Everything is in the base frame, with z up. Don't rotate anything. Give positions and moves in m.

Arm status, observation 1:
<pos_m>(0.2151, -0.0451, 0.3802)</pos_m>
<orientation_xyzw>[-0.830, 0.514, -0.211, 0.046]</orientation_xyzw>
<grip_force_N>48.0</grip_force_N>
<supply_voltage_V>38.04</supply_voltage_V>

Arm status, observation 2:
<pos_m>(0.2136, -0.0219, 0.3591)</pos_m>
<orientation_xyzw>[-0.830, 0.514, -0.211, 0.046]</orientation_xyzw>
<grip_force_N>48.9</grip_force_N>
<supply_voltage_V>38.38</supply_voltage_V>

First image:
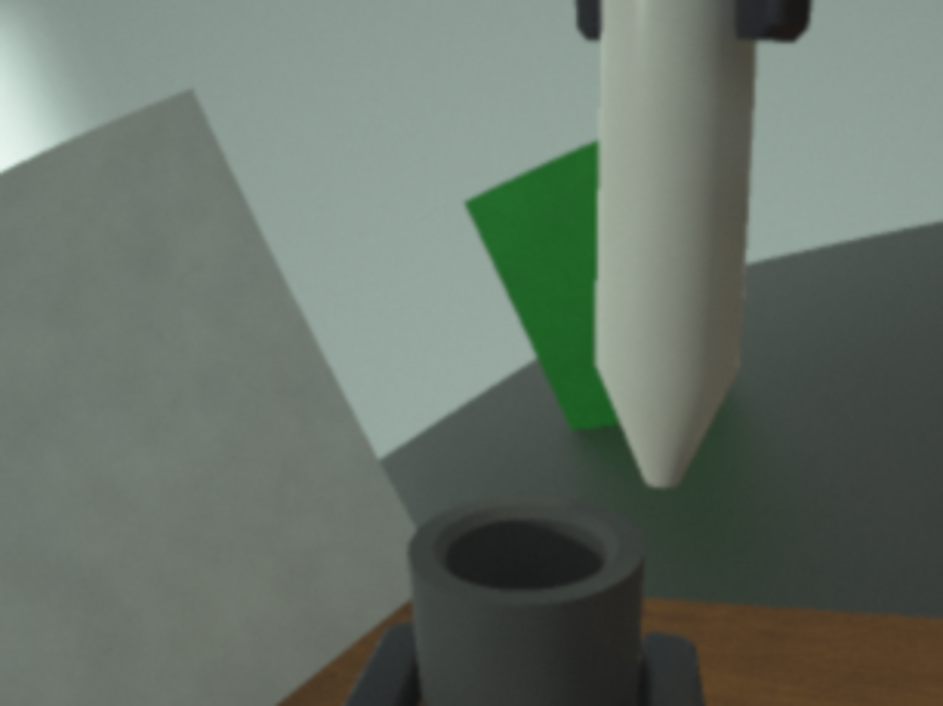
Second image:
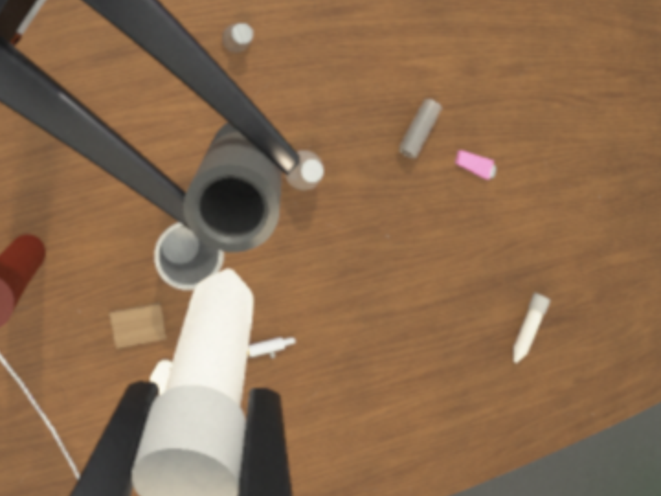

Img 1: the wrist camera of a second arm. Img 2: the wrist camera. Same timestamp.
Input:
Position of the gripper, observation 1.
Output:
(0.2151, -0.0451, 0.3802)
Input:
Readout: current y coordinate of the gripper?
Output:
-0.0219 m
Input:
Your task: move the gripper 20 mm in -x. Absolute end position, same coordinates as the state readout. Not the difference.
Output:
(0.1936, -0.0219, 0.3591)
